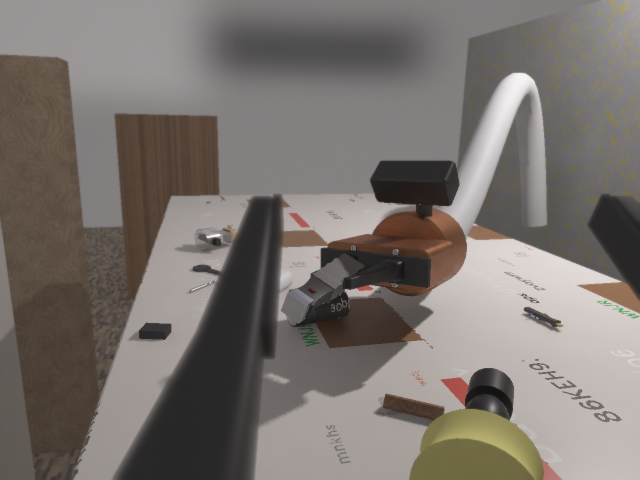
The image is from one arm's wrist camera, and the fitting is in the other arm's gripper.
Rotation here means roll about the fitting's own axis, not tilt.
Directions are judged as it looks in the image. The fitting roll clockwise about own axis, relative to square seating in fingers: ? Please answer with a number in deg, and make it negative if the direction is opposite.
+28
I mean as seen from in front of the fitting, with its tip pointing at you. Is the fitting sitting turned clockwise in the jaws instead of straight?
Yes
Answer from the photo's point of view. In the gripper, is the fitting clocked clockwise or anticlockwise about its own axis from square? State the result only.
Clockwise
